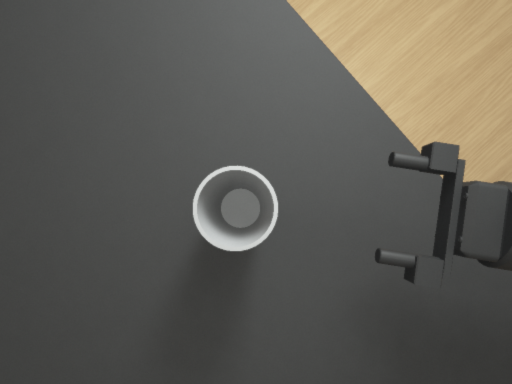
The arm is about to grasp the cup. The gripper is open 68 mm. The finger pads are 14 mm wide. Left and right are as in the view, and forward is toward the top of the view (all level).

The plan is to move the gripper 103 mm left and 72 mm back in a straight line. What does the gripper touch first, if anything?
Nothing
